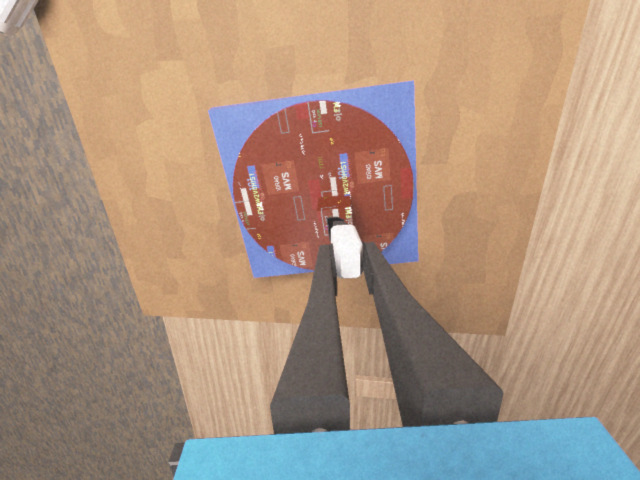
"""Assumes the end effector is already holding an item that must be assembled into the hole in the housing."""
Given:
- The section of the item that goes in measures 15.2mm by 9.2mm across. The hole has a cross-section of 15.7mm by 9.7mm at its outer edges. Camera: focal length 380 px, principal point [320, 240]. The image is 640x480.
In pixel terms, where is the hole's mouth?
[336, 228]
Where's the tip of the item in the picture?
[340, 232]
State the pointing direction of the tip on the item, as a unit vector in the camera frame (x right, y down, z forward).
[-0.07, -0.40, 0.92]
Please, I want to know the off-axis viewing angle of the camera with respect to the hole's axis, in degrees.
27°
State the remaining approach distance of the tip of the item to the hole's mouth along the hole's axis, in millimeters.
15.6 mm
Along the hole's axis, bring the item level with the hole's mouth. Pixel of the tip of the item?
[340, 221]
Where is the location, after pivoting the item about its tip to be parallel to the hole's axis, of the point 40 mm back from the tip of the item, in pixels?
[341, 269]
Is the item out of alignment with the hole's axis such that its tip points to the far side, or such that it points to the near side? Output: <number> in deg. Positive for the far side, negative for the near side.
5
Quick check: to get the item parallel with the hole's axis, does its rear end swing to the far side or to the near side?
far side
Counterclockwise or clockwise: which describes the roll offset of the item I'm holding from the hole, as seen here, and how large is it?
Clockwise, 6°.
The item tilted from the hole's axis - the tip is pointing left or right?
left
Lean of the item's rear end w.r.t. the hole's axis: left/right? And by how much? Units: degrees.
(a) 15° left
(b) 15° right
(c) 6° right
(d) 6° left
c
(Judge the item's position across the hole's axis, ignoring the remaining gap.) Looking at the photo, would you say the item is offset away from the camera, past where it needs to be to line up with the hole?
No
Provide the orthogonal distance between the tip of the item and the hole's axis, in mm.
6.0 mm
